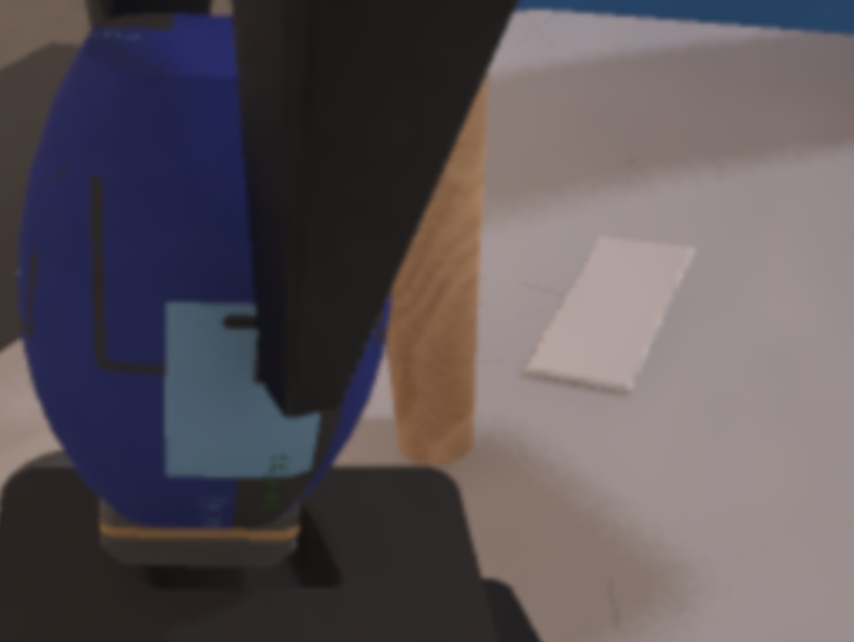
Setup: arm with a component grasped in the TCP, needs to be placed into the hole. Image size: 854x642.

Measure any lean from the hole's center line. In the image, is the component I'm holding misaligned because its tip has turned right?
No
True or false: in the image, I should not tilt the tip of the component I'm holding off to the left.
True
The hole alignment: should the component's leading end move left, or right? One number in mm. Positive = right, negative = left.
+4.7
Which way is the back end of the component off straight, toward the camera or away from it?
Away from the camera, by 3°.
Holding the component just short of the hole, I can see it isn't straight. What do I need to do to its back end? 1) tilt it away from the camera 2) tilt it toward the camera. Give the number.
2
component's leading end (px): (198, 530)
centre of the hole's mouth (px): (244, 538)
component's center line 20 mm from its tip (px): (203, 365)
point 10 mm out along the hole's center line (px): (245, 466)
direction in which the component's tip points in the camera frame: [-0.04, 0.78, 0.62]
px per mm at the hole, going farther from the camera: 7.0
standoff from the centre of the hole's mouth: 1.5 mm
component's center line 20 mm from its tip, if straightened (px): (193, 373)
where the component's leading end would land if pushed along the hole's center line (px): (198, 540)
